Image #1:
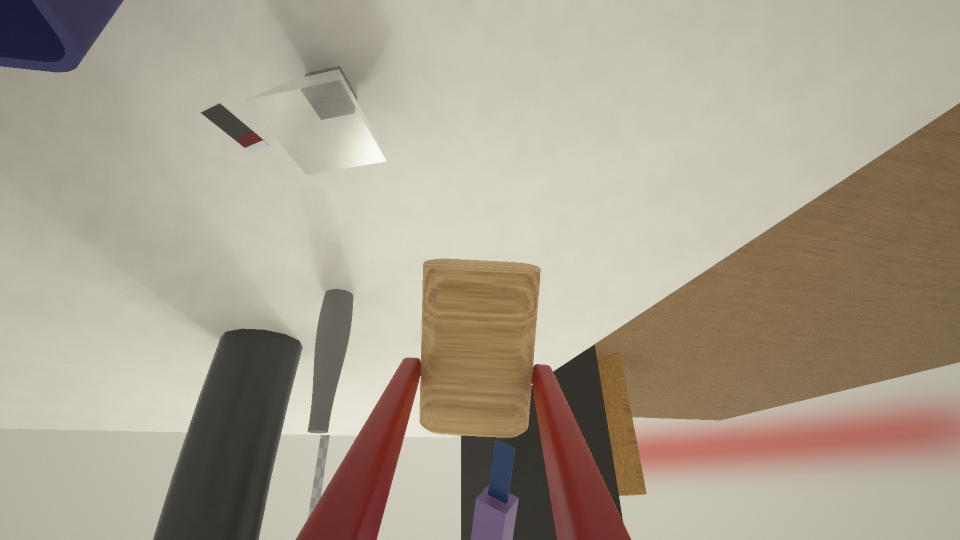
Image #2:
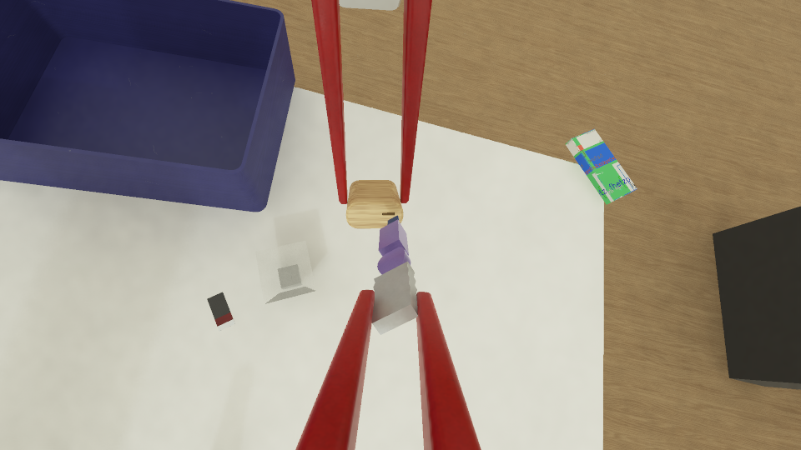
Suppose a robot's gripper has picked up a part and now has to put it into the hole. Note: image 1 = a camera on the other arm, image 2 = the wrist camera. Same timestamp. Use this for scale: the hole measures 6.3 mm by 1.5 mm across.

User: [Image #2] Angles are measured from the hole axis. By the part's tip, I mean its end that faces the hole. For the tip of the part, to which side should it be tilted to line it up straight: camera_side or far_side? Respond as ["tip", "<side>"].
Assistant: ["tip", "camera_side"]
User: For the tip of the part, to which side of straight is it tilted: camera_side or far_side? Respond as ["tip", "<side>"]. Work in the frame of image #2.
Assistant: ["tip", "far_side"]
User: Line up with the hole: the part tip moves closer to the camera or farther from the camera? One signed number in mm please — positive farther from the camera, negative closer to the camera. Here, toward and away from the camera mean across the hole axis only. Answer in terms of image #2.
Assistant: -1
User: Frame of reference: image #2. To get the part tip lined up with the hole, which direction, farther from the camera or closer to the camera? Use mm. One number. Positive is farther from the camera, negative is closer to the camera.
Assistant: -1
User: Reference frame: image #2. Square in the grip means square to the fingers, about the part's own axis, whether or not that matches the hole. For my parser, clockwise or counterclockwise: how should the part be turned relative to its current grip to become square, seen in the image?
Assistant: clockwise
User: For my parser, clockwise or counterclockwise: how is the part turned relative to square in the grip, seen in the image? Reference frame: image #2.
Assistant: counterclockwise
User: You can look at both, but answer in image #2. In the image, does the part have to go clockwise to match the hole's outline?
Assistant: Yes.
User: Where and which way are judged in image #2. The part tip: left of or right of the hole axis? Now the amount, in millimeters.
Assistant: right, 2 mm
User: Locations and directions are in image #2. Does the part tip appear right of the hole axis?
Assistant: yes
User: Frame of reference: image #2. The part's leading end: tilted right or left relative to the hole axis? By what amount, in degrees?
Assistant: right, 3°
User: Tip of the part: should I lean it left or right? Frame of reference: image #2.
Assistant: Left.
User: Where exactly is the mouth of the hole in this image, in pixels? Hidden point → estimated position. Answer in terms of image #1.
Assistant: (499, 426)
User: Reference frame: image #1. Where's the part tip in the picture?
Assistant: (505, 444)
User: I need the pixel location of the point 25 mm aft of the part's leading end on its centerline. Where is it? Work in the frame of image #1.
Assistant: (493, 526)
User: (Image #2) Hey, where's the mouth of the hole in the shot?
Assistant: (388, 214)
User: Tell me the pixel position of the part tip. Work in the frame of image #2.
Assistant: (392, 218)
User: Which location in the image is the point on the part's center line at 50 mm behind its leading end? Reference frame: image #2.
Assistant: (394, 267)
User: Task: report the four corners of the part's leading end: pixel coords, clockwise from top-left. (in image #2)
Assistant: (387, 220), (397, 214), (398, 216), (388, 222)
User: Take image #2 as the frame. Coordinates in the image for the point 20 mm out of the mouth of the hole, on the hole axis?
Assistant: (391, 229)
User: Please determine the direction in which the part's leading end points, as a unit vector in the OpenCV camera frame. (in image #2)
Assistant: [-0.03, -0.36, 0.93]
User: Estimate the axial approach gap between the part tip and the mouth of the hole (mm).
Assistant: 6 mm
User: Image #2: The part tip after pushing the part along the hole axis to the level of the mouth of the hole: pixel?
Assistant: (392, 214)
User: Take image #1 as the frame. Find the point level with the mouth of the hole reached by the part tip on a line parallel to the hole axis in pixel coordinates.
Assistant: (506, 425)
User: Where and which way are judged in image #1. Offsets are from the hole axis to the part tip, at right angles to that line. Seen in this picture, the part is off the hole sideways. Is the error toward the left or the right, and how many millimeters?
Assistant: Toward the right, 2 mm
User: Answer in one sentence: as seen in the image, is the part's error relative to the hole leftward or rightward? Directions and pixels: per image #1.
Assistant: Its error is rightward.
